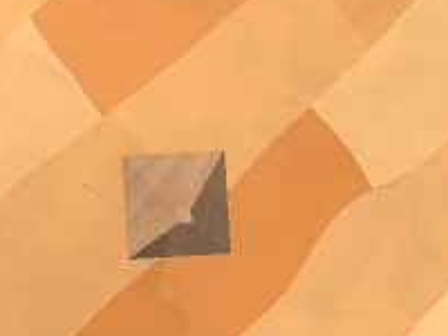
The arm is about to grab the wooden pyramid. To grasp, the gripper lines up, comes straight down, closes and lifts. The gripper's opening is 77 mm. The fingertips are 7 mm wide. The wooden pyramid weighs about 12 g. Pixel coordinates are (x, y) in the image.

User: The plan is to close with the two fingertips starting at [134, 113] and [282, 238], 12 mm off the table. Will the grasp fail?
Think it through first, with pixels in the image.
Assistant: Way in: clear.
The fingers overlap it by 6 mm from their tips.
They meet a corner or a slope.
That's too steep for friction to hold.
Answer: Yes.
